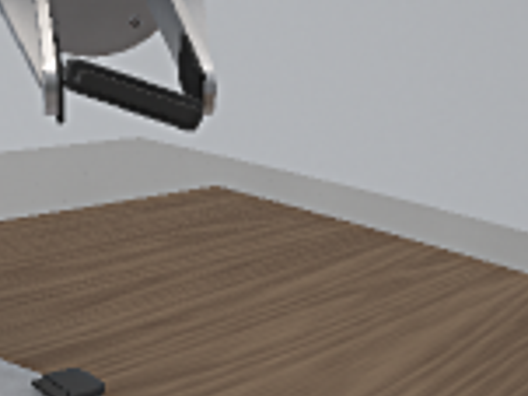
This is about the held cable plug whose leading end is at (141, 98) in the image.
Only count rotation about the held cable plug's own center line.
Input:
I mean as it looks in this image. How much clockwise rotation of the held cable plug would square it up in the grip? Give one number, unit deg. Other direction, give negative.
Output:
-19
